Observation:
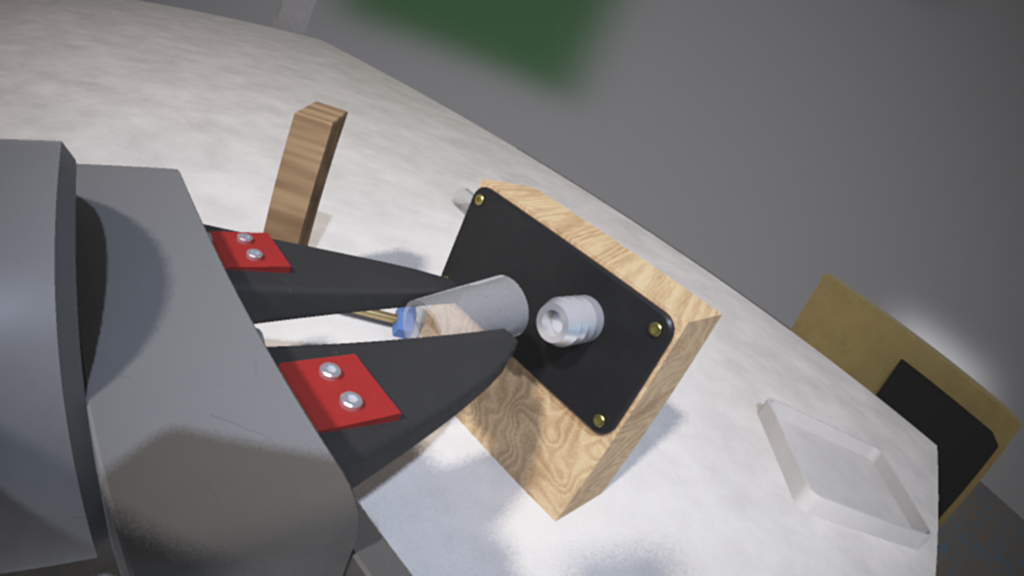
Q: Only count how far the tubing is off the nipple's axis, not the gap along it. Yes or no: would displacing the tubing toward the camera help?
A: Yes
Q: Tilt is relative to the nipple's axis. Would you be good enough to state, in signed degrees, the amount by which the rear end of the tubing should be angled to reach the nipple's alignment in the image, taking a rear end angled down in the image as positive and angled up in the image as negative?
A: -11°
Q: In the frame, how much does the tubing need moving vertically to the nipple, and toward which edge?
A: 6.6 mm, toward the bottom edge
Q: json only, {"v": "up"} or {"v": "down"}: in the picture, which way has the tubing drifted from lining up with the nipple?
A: {"v": "up"}
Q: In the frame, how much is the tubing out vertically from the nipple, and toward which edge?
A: 6.6 mm, toward the top edge
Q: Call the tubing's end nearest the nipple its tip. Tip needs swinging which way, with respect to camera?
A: Away from the camera.
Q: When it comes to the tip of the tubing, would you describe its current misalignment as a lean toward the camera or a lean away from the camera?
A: Toward
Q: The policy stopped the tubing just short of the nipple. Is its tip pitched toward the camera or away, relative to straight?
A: Its tip is pitched toward the camera.
